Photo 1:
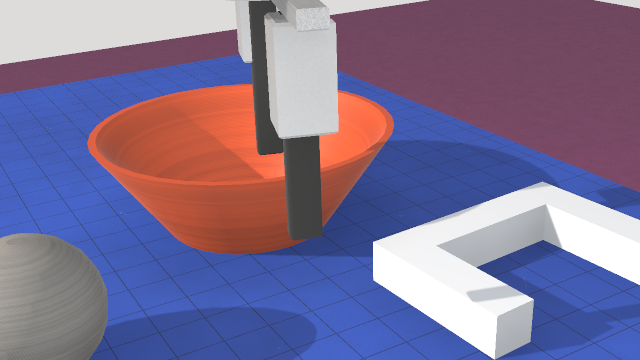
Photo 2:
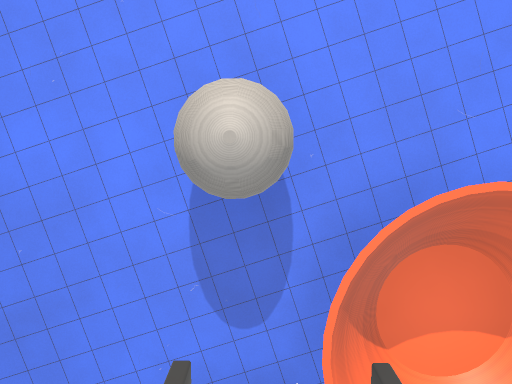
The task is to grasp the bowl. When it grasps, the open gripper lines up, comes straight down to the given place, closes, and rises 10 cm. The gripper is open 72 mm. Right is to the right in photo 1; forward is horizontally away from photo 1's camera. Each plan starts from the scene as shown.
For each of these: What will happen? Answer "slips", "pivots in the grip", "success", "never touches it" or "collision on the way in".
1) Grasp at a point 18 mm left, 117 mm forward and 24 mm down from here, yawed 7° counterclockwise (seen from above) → collision on the way in
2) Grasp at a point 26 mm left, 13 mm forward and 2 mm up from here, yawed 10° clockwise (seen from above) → never touches it
